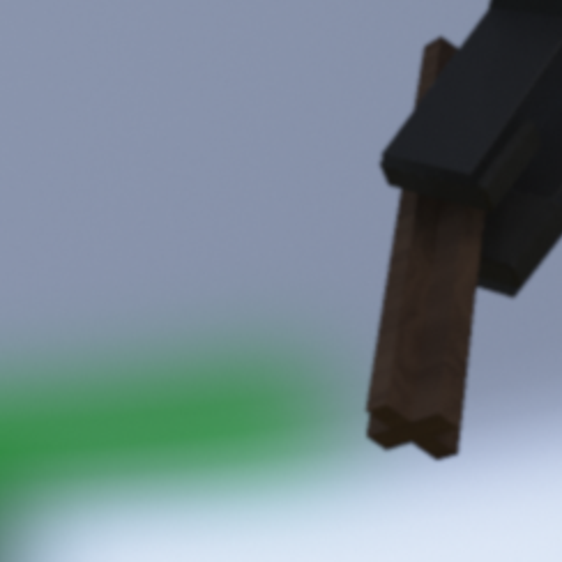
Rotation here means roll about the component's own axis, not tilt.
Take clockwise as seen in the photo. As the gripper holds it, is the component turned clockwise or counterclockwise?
counterclockwise
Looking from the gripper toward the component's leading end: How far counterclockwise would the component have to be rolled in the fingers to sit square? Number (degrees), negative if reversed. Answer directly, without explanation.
+31
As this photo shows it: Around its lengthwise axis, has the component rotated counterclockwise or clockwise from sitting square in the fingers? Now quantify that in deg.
31° counterclockwise
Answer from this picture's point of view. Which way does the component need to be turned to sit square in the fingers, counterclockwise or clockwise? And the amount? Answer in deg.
31° clockwise
